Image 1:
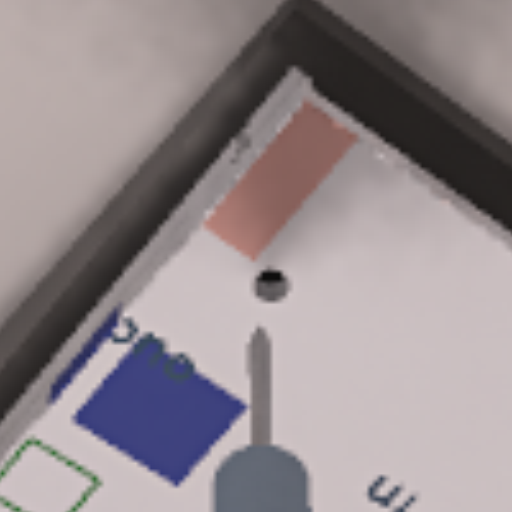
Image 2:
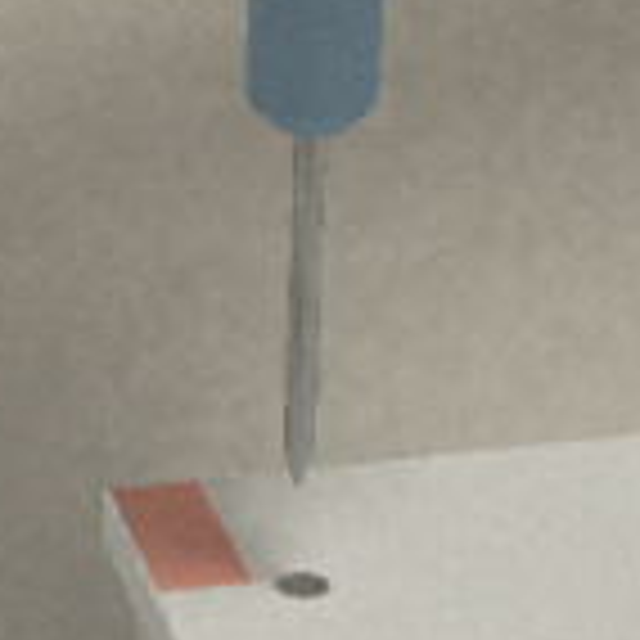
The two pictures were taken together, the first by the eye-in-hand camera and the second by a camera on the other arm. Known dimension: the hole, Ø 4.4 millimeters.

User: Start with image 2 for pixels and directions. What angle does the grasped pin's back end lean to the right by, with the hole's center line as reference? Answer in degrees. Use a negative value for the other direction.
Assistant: 1.2
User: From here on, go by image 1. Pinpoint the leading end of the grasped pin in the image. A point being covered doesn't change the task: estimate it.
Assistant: (259, 326)
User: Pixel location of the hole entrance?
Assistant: (271, 286)
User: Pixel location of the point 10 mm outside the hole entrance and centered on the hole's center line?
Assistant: (272, 326)
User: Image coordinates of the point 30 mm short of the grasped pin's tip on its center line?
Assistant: (261, 476)
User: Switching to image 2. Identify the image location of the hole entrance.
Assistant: (303, 585)
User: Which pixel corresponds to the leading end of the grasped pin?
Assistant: (297, 487)
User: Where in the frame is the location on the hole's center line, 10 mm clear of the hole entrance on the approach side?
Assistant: (304, 470)
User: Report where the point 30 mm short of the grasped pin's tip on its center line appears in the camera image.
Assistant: (311, 116)
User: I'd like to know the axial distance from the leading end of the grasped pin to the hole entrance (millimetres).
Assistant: 9 mm
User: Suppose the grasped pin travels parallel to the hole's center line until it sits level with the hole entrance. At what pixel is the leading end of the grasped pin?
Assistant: (296, 593)
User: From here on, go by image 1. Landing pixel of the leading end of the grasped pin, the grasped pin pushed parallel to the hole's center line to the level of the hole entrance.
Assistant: (259, 289)
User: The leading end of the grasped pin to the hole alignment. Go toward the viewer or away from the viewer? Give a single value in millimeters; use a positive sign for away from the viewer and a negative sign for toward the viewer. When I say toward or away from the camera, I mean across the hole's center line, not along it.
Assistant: 0
